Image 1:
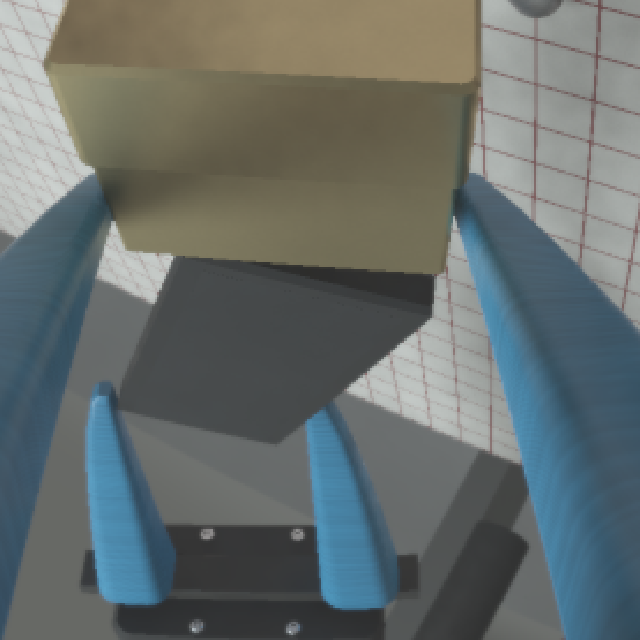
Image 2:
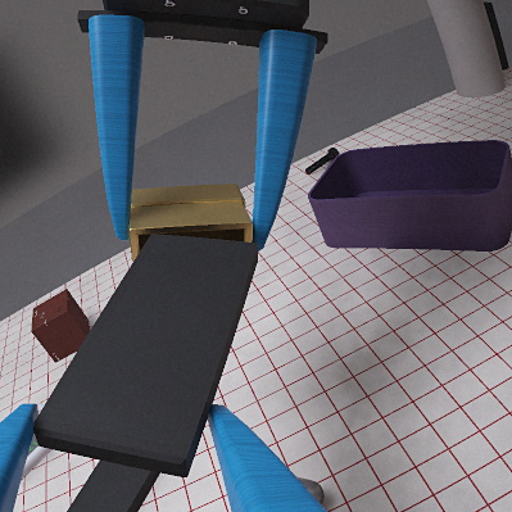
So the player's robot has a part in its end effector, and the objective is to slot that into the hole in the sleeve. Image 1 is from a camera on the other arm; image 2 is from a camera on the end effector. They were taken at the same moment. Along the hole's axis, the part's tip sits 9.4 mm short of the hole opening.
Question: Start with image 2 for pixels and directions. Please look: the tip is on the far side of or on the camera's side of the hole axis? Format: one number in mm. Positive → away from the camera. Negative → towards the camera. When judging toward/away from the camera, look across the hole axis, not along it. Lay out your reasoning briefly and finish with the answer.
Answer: Image 2: tip at x=204, y=244, hole at x=191, y=242
Image 1: tip at x=316, y=264, hole at x=287, y=222
Let g be the gap along the axis, d the offset away from image 2's camera, and s the offset to the right in image 2
s ≈ 5.4 mm
In image 2 it looks 2.3 mm out along the axis: 0.43 g + 0.9 d - 0.02 s = 2.3
In image 1 it looks 8.2 mm out along the axis: 0.54 g - 0.78 d + 0.33 s = 8.2
Solving: g = 9.3 mm, d = -1.8 mm
Answer: -1.8
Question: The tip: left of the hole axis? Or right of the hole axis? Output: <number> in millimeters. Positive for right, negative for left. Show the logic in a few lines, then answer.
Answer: Tip at x=204, y=244, hole at x=191, y=242
Gap along the axis ≈ 9.4 mm
Pushed straight in, it lands at x=202, y=236
Its miss has a component of 11.8 px right
Scale that way ≈ 2.19 px/mm
Offset = 11.8 / 2.19 = 5.4 mm
Answer: 5.4
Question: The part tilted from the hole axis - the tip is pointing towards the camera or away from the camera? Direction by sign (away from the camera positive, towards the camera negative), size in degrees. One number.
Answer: -1
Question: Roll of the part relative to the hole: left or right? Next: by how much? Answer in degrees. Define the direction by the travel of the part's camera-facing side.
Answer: Left, 1 deg
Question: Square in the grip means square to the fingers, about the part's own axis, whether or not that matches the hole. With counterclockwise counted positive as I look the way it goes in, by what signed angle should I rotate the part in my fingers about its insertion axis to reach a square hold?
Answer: -8°
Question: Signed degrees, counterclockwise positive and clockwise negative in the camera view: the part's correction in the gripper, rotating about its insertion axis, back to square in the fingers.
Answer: -8°
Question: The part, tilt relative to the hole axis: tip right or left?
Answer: Right
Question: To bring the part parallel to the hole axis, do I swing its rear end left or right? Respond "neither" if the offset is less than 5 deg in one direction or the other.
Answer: Right
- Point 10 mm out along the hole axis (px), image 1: x=290, y=251
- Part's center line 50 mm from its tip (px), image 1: x=253, y=345
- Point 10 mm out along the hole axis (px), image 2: x=193, y=251
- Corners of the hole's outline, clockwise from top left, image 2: x=137, y=236, x=244, y=230, x=244, y=248, x=139, y=254
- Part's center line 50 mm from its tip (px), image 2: x=173, y=311
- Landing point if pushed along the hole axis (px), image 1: x=313, y=237
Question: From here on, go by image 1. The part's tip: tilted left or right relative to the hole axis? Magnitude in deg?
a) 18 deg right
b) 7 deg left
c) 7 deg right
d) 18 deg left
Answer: a
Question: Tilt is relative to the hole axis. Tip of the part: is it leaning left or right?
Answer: Right.
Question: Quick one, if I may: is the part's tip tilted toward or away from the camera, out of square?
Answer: Toward
